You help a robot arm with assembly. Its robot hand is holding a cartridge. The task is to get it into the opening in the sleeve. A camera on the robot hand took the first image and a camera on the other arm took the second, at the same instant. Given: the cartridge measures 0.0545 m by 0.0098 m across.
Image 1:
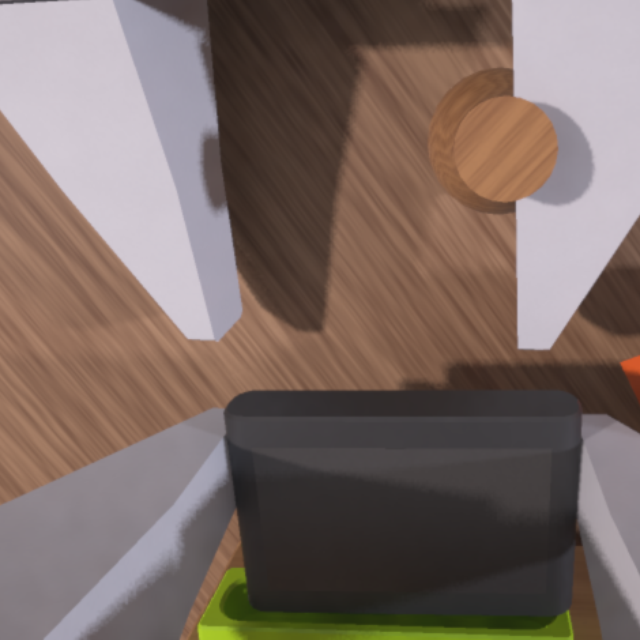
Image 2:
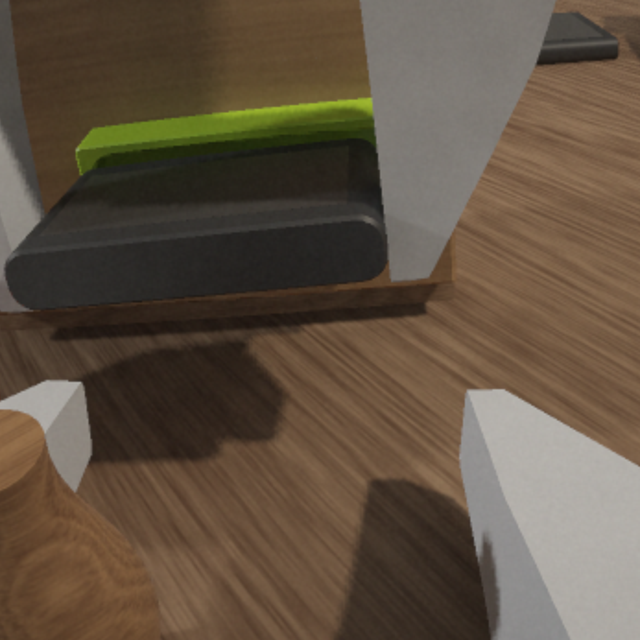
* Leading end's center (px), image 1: [409, 594]
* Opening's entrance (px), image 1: [387, 599]
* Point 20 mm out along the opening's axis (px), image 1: [384, 494]
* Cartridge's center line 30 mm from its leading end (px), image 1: [403, 440]
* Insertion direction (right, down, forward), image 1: [0.01, 0.97, 0.25]
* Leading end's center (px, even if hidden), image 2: [224, 178]
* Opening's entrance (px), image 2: [245, 171]
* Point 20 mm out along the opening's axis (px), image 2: [229, 223]
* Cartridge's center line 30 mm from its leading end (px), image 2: [194, 247]
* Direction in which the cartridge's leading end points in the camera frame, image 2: [0.06, -0.41, 0.91]
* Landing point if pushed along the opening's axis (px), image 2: [225, 176]
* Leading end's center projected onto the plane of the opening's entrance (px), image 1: [409, 597]

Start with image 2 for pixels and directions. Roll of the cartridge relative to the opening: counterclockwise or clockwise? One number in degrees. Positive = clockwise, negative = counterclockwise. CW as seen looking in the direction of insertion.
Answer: -1

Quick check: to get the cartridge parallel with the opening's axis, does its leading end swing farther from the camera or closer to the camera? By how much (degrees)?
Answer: Closer, 4°

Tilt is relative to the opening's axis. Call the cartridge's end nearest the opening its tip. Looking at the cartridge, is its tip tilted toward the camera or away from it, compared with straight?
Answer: away

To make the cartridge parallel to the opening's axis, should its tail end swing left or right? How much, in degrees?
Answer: Right, 2°

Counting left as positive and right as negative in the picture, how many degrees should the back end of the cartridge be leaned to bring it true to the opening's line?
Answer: -2°

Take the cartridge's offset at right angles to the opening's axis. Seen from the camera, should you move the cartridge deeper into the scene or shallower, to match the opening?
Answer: Shallower

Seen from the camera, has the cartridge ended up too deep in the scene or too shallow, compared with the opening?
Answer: Too deep
